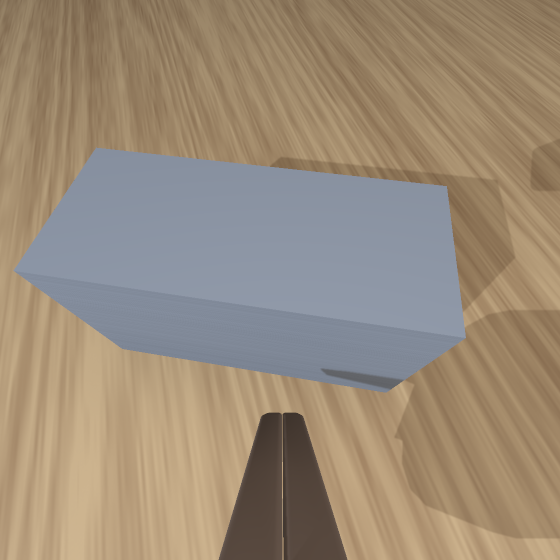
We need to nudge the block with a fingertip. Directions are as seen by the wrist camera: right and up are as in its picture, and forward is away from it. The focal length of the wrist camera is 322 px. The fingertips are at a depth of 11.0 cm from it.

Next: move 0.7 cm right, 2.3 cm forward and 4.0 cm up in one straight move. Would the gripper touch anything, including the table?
Yes
